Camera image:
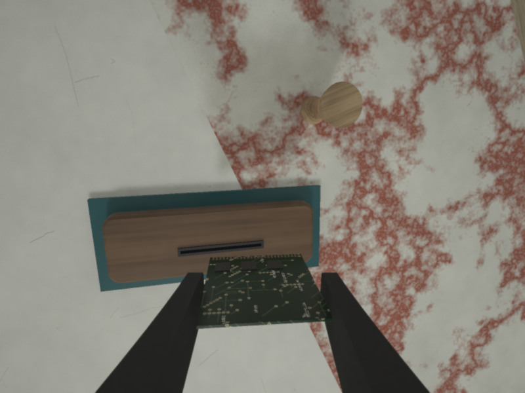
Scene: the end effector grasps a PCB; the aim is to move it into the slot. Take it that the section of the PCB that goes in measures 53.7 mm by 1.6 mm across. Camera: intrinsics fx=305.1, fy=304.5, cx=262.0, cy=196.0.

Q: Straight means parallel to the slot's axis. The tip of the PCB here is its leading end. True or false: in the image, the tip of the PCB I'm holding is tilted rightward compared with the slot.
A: True

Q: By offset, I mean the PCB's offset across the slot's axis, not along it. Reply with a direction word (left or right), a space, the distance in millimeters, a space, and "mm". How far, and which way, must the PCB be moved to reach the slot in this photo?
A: left 18.3 mm

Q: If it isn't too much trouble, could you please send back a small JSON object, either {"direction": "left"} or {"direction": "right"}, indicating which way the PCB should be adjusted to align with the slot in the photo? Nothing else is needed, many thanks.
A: {"direction": "left"}
